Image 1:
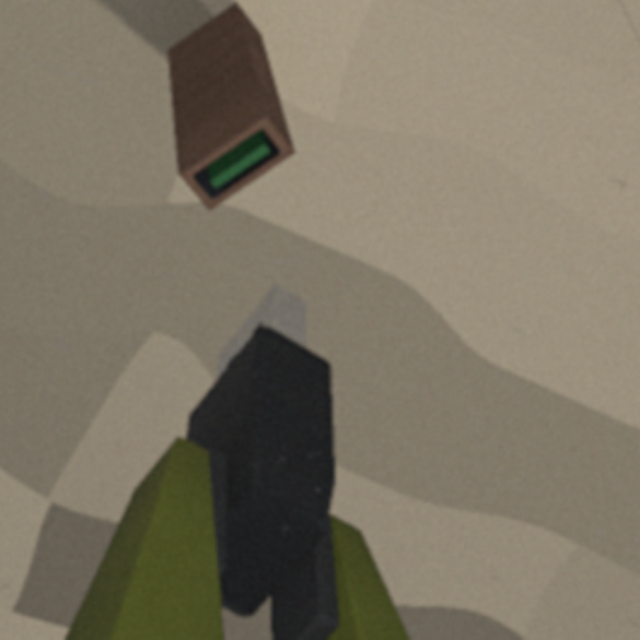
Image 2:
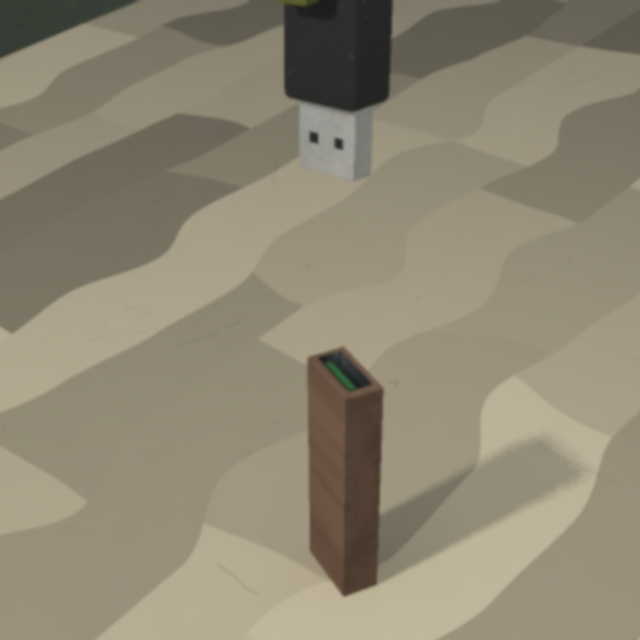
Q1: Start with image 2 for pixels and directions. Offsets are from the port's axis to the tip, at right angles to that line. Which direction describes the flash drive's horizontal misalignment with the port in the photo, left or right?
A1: Left
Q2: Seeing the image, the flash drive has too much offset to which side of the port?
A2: The left
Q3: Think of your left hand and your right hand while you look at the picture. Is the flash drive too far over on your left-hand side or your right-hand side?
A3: It's too far over on the left-hand side.
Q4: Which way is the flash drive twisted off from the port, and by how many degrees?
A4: Counterclockwise, 21.2°
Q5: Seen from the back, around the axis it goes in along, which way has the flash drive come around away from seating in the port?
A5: Counterclockwise
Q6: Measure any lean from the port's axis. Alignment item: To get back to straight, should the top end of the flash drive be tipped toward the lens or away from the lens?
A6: The top end should be tipped 7.0° toward the lens.
